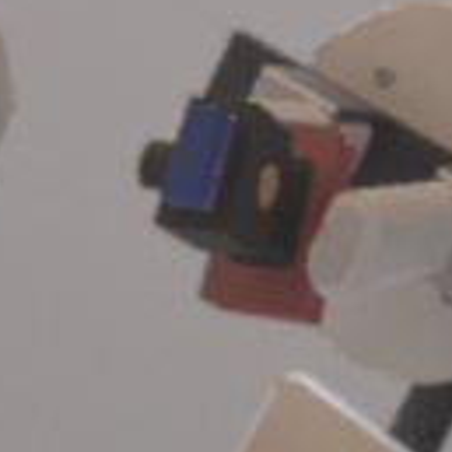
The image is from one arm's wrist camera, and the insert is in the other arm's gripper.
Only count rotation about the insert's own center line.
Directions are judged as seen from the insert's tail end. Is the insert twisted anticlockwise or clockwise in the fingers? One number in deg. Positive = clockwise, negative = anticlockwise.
21
